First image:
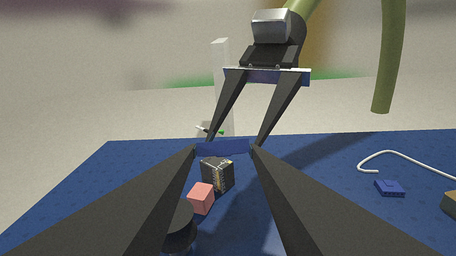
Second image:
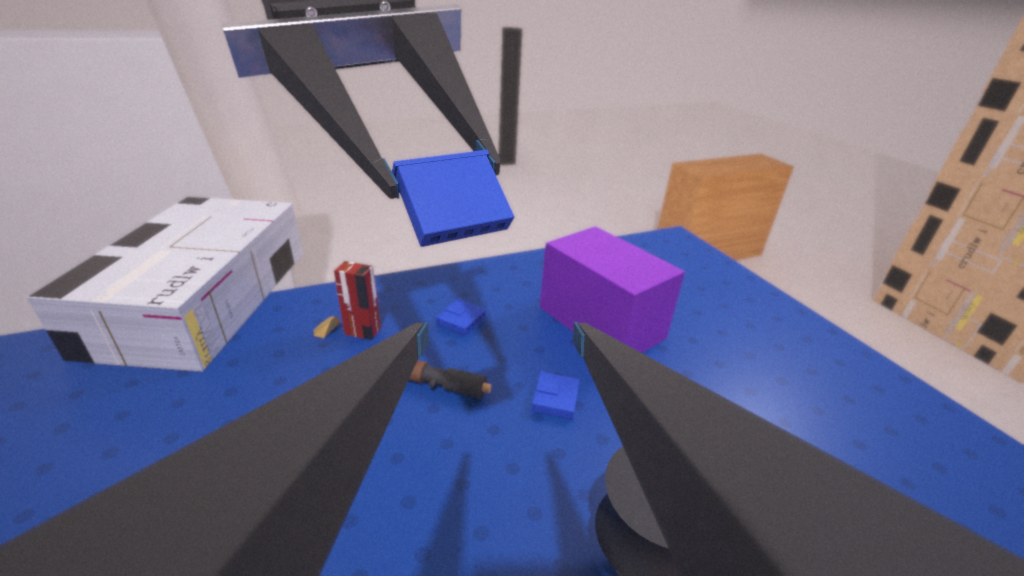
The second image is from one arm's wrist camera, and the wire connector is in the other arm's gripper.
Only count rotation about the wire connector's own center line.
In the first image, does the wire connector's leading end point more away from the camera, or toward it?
Away

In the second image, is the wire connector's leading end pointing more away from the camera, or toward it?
Toward

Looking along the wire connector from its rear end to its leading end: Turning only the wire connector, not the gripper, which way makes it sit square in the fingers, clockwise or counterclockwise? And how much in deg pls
Clockwise, 5°

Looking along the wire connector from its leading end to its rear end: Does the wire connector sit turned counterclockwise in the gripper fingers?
No
